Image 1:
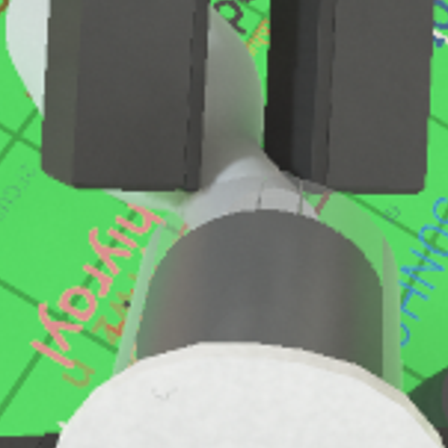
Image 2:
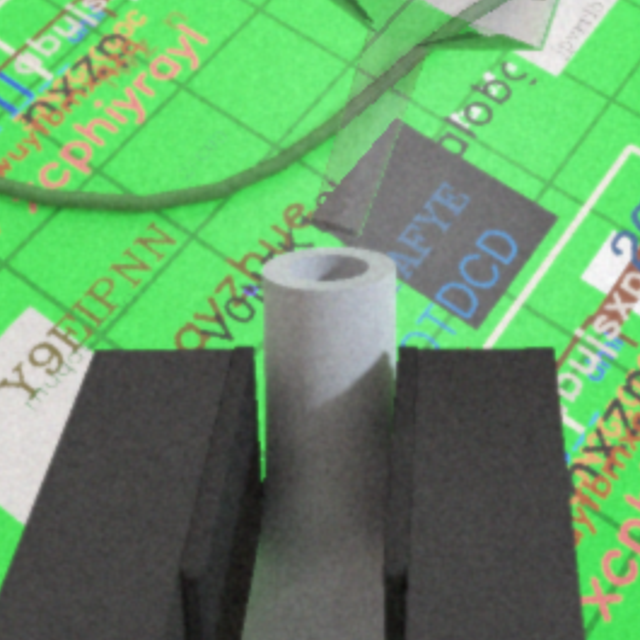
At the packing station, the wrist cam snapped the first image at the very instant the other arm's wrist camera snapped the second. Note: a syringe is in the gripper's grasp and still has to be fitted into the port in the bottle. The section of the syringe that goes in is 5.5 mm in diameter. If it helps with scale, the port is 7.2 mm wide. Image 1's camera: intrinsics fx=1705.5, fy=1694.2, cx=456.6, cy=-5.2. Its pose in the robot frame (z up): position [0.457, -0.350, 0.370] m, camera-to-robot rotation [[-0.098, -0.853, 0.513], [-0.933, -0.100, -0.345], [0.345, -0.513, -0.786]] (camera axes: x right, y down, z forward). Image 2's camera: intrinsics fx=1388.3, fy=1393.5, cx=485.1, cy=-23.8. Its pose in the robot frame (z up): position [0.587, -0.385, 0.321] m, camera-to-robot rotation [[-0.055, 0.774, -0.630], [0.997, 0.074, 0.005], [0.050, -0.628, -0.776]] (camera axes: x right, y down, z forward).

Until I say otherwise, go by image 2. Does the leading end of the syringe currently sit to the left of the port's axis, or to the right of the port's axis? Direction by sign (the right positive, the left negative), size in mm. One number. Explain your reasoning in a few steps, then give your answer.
Tip at (335, 227), port at (329, 267)
Gap along the axis ≈ 6.1 mm
Pushed straight in, it lands at (336, 298)
Its miss has a component of 6.4 px to the right
Scale that way ≈ 11.56 px/mm
Offset = 6.4 / 11.56 = 0.6 mm
So: 0.6
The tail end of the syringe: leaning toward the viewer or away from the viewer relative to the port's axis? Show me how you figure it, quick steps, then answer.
If it were straight, the syringe would be seen about 73° from end-on
It's seen about 82° from end-on
Its tail end leans 82 - 73 = 9° away from the viewer, so its tip points toward the viewer
So: away
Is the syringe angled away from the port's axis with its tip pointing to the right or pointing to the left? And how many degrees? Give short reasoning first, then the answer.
Tip at (335, 227)
10 mm back along its center line: (373, 113)
If it were straight, that would be at (334, 109)
The difference has a component of 39.8 px to the right
At about 12.02 px/mm, that's 39.8 / 12.02 = 3.3 mm
Its tail end leans asin(3.3 / 10) = 19° that way, so its tip points to the left
So: left, 19 deg
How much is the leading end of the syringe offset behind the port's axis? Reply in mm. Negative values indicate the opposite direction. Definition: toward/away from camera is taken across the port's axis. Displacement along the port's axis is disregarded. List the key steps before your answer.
Image 2: tip at (335, 227), port at (329, 267)
Image 1: tip at (281, 189), port at (266, 240)
Let g be the gap along the axis, d the offset away from image 2's camera, and s the offset to the right in image 2
s ≈ 0.6 mm
In image 2 it looks 3.3 mm out along the axis: 0.95 g + 0.32 d = 3.3
In image 1 it looks 4.3 mm across the axis (right is positive): -0.6 d - 0.8 s = 4.3
Solving: g = 6.2 mm, d = -8.0 mm
So: -8.0
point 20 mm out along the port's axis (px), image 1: (325, 315)
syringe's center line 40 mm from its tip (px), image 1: (253, 424)
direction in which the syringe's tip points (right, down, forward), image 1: [-0.04, -0.37, 0.93]
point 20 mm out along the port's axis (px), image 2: (327, 47)
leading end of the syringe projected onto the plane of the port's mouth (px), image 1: (264, 170)
